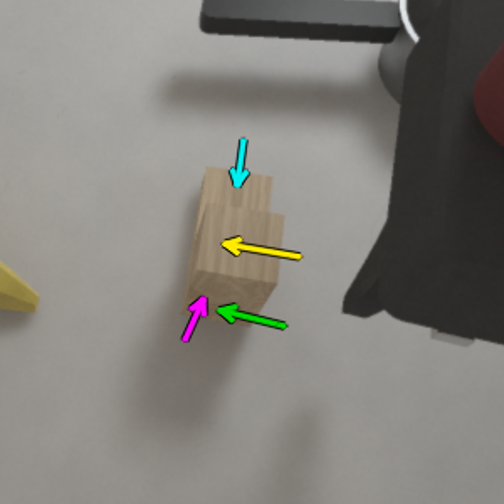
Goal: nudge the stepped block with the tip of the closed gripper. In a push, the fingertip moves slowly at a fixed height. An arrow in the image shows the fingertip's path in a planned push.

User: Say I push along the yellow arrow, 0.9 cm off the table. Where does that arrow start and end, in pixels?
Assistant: From [298, 256] to [225, 244]

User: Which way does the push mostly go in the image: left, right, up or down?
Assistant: left

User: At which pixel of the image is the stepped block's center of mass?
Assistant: [230, 252]

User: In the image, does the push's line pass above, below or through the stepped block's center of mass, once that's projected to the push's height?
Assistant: Above it

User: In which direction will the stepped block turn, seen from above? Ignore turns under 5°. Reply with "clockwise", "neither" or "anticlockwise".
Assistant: anticlockwise
